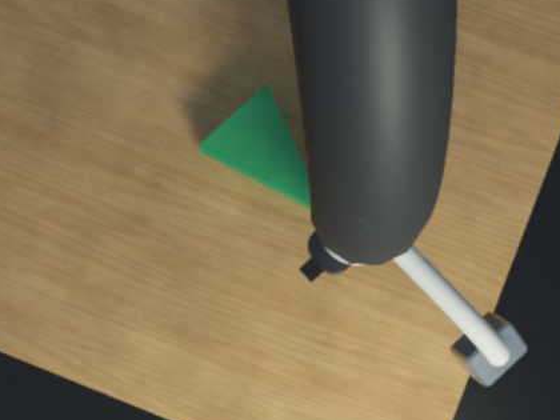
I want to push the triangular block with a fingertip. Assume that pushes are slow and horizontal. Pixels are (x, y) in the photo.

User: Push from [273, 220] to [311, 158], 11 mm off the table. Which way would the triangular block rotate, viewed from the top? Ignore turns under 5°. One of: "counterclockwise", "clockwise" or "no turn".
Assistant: counterclockwise
